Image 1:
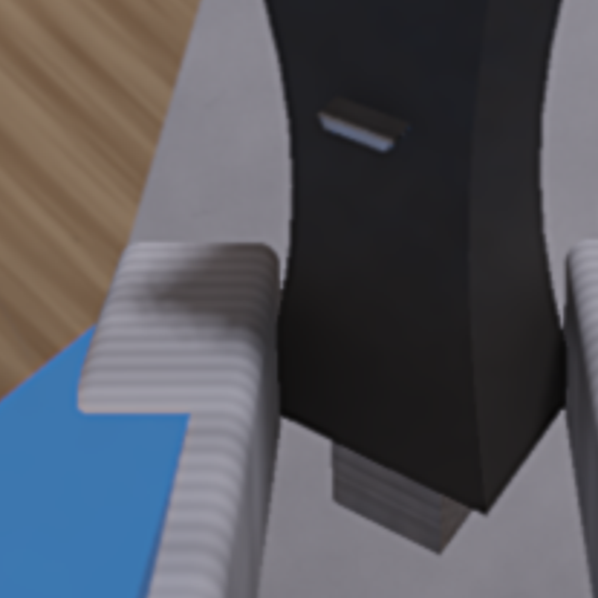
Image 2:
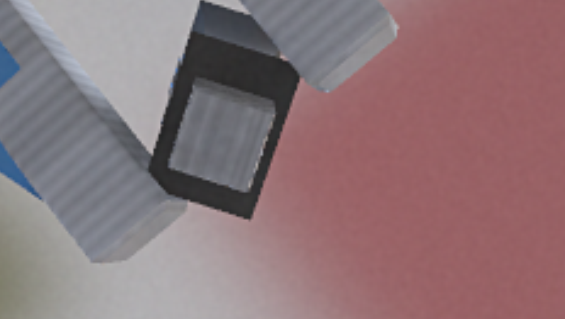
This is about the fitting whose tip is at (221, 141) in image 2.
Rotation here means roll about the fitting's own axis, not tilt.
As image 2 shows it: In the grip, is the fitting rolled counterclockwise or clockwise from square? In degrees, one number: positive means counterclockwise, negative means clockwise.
32
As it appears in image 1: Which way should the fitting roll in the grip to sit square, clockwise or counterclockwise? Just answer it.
Counterclockwise
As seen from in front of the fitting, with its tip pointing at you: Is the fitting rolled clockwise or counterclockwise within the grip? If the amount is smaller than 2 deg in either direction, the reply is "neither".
Counterclockwise
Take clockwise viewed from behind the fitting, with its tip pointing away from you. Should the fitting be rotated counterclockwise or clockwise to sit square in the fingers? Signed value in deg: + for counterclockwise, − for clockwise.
32
